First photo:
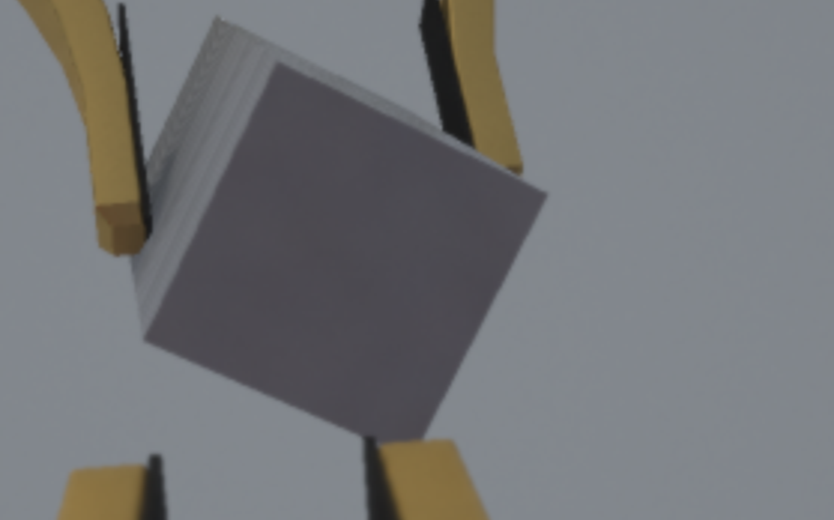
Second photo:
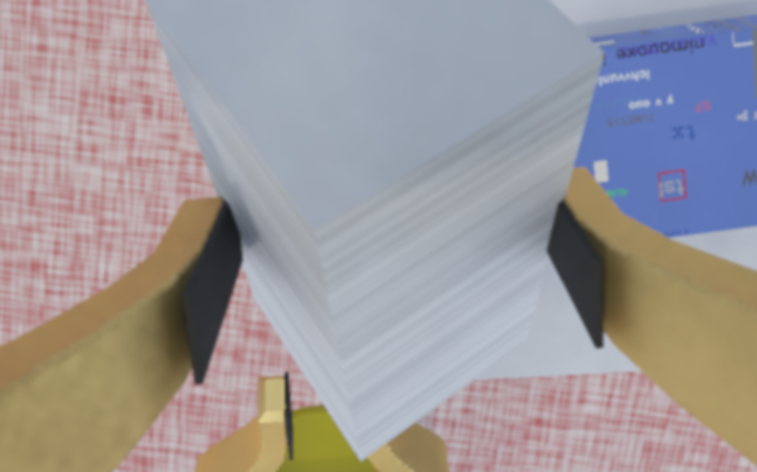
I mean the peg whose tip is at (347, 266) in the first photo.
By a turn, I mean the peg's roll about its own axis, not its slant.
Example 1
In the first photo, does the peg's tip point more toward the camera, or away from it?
toward
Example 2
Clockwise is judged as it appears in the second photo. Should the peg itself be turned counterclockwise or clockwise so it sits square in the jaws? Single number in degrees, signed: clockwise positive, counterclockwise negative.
30.4
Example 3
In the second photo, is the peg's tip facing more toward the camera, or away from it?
away
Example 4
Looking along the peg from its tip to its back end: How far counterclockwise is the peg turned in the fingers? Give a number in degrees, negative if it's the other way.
-30.4
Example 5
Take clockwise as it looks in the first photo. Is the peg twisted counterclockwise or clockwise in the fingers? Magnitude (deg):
clockwise, 30.4°
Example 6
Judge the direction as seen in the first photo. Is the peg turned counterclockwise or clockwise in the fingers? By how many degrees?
clockwise, 30.4°
